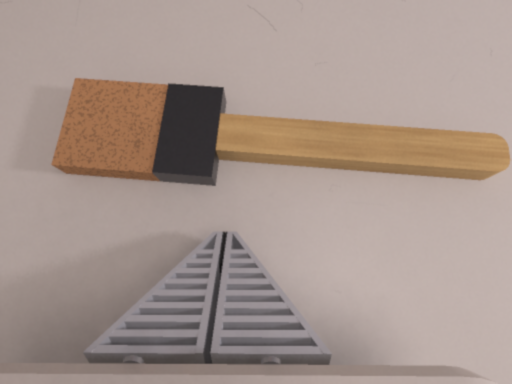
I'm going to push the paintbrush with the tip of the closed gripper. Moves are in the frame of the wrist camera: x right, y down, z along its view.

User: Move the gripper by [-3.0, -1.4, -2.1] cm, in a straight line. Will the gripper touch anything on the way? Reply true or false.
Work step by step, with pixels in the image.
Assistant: Path of the gripper's tip: [225, 240] to [135, 208]
Height above the table: 0.8 cm to 3.2 cm
Nothing is in the way.
Answer: false
